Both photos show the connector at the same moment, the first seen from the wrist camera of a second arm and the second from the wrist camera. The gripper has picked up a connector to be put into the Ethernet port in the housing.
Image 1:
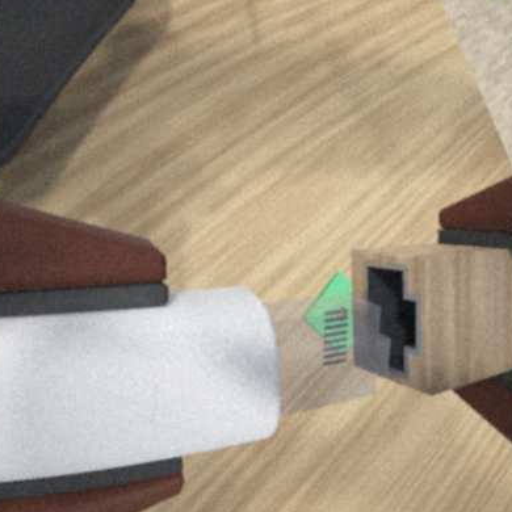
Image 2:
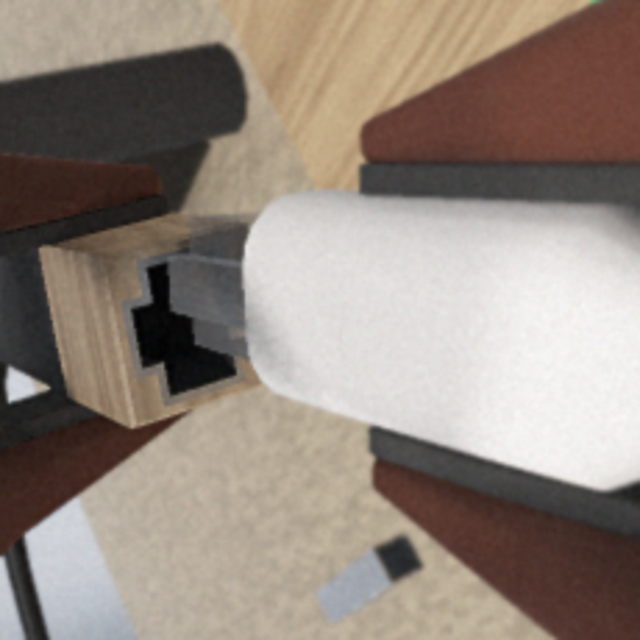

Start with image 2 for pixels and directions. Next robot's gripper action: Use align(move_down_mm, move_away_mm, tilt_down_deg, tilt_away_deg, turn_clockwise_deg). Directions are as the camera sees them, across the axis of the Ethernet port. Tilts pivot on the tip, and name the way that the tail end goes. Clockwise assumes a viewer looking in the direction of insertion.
align(4.7, -1.4, 0, 0, -8)

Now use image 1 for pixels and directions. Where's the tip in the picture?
(364, 342)

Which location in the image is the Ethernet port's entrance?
(385, 318)

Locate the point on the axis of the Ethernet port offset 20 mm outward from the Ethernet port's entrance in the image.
(229, 340)

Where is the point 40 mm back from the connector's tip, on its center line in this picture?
(30, 389)

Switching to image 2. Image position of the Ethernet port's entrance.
(192, 322)

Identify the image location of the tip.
(221, 277)

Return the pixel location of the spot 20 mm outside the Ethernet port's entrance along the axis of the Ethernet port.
(316, 354)

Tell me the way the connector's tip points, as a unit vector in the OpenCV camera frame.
[-0.56, 0.00, 0.83]

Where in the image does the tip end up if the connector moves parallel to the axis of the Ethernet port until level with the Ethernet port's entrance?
(216, 276)

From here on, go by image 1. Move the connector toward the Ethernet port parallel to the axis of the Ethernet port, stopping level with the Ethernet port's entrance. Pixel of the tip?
(370, 341)

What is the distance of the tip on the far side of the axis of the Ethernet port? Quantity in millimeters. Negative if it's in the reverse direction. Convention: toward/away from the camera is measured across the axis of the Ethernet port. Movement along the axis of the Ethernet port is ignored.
4.1

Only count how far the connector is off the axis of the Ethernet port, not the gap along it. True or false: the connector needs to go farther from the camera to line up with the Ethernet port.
False

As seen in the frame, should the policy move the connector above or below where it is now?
Above

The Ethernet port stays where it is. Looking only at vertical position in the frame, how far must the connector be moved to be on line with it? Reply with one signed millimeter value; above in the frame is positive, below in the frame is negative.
+2.6 mm
